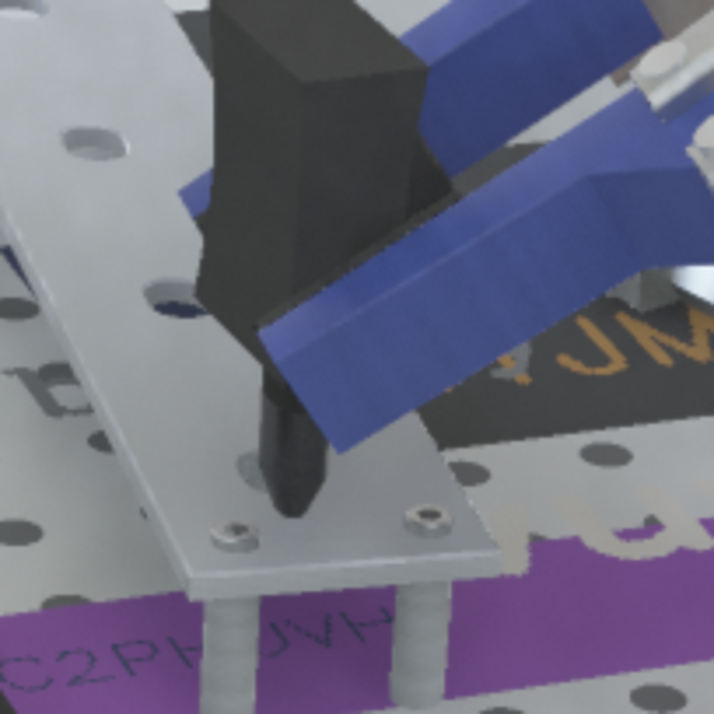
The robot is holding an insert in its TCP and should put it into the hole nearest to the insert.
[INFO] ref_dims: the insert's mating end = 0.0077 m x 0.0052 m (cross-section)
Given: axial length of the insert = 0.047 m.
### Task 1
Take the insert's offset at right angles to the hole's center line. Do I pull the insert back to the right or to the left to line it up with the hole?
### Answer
left

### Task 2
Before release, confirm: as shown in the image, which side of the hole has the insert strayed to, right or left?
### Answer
Right

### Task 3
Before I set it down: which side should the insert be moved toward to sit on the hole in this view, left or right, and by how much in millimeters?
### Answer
Left, 1.4 millimeters

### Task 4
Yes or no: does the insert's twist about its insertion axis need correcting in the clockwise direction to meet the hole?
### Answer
Yes

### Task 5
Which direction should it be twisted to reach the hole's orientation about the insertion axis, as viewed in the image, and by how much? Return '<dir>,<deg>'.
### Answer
clockwise,10

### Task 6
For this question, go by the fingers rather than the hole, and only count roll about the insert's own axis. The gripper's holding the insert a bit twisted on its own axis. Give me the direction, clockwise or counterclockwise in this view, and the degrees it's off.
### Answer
Counterclockwise, 10°

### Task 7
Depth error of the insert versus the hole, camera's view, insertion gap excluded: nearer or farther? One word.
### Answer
nearer

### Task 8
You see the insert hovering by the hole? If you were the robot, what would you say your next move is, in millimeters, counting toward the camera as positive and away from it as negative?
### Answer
-7.6 mm

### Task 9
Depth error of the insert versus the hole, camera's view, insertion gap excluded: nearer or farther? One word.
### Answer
nearer
